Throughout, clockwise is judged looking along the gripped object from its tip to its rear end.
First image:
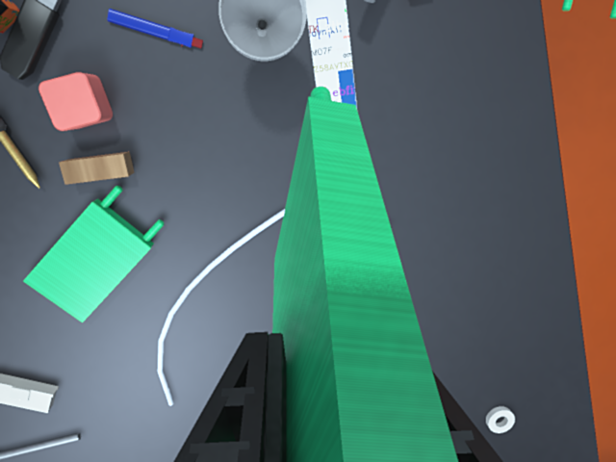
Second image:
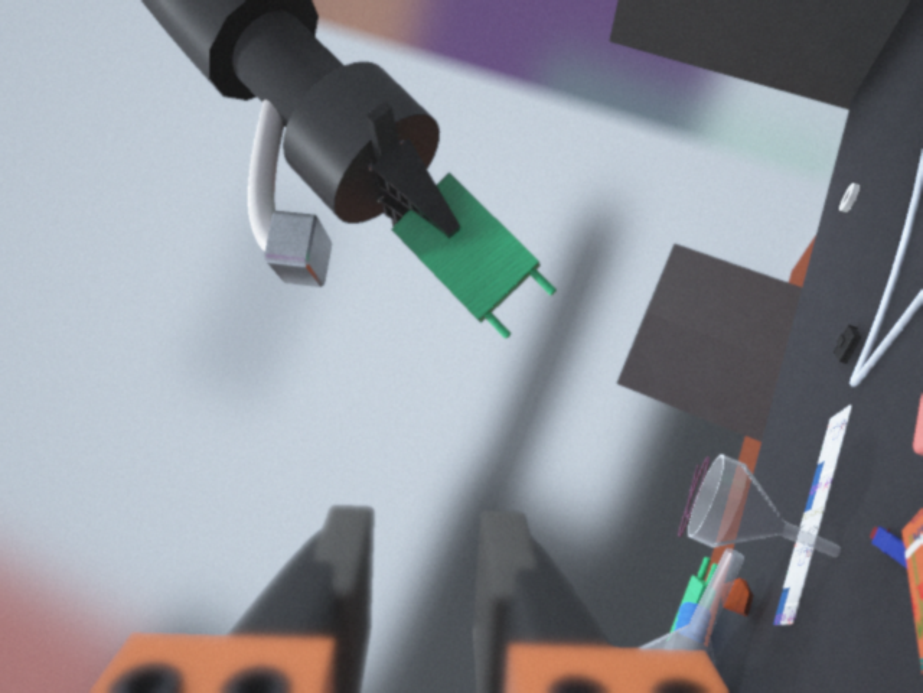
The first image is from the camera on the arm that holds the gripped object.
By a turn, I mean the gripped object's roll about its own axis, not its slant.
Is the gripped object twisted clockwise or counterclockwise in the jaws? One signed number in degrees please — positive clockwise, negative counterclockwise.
-13.5
